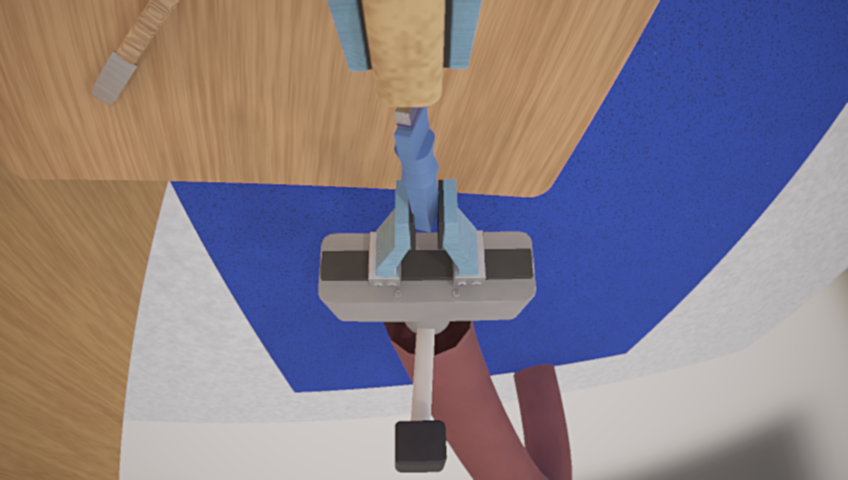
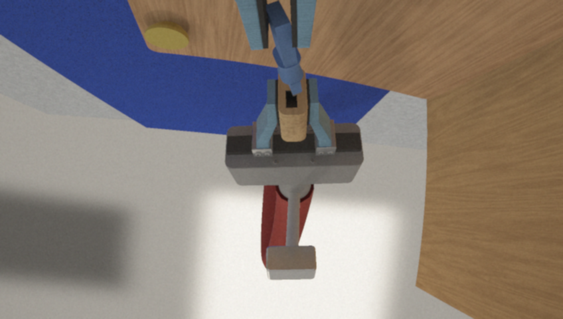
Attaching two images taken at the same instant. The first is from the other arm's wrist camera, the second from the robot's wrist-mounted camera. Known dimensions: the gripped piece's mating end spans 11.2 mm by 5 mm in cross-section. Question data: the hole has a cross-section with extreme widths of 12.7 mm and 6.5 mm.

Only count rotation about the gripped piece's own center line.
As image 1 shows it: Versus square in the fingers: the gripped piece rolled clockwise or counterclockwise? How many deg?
Clockwise, 19°

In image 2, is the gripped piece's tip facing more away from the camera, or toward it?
Away

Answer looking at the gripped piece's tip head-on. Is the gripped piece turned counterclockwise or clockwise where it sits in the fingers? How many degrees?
Clockwise, 19°

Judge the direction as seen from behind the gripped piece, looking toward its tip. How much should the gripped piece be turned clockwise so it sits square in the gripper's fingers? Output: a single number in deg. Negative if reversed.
19
